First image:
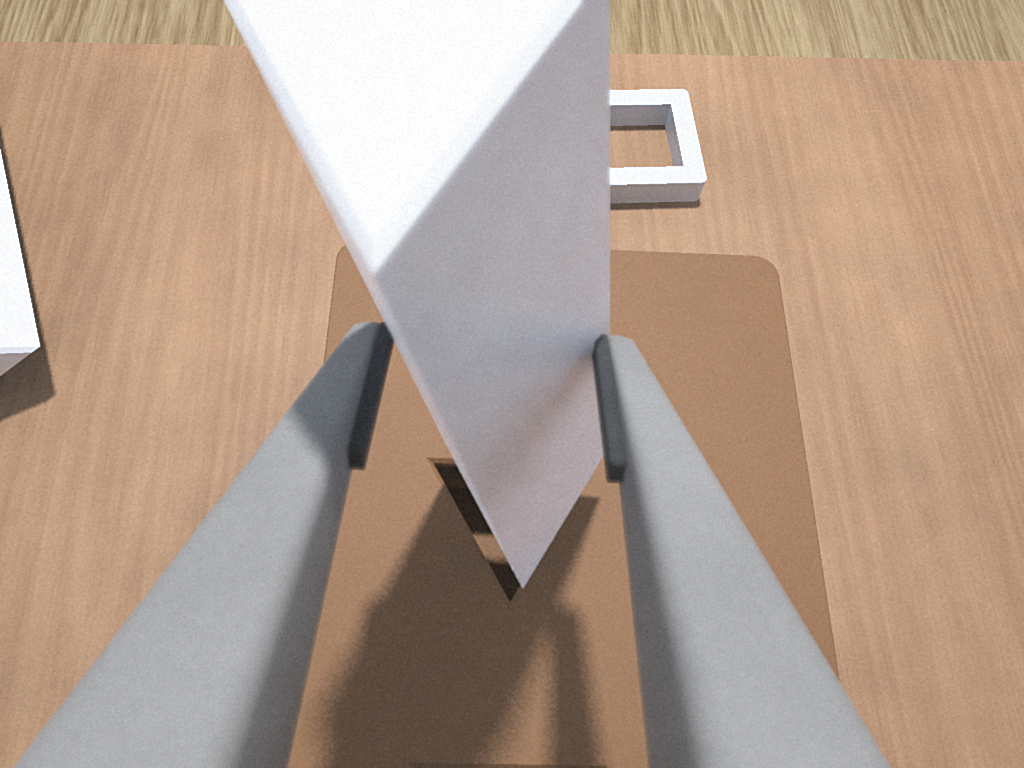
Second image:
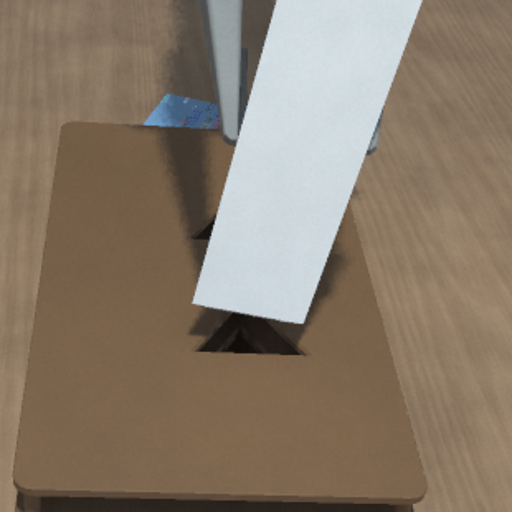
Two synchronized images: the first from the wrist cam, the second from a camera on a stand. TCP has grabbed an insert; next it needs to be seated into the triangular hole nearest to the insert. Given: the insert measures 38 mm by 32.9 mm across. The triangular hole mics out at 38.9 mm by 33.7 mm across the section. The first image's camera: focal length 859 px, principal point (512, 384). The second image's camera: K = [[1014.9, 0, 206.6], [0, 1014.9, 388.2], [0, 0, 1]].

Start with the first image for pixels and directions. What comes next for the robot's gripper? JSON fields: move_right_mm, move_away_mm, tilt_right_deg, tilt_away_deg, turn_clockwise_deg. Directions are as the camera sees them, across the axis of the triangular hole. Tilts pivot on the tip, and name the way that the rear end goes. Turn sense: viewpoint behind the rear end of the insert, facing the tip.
{"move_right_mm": -2.7, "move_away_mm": 0.2, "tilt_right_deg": 9, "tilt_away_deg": 3, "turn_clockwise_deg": -2}

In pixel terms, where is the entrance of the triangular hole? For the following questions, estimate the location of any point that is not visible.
(511, 507)

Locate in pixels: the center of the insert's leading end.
(526, 492)

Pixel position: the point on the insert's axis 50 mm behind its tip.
(500, 406)

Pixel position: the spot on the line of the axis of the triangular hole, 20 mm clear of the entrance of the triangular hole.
(516, 479)

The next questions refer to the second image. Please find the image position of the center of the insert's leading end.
(245, 298)

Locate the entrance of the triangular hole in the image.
(249, 331)

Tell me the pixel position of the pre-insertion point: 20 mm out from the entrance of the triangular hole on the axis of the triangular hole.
(255, 284)

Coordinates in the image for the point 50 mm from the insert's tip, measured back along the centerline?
(287, 167)

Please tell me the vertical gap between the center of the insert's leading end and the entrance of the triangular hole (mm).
13.7 mm

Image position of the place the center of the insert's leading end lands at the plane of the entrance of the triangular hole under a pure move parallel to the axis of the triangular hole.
(241, 329)

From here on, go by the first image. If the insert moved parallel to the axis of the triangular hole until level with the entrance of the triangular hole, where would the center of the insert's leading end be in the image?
(522, 510)
